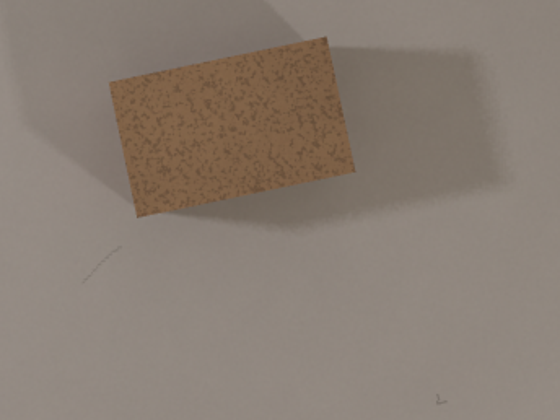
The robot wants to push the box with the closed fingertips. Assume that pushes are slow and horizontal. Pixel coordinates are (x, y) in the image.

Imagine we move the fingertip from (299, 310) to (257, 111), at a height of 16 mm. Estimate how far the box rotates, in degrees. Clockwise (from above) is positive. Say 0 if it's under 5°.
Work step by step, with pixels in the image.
In the image, it goes mostly up.
The center of mass is at (228, 127).
The push's line passes right of the center of mass.
Pushing up, right of the center of mass, turns it counterclockwise.
Answer: -41
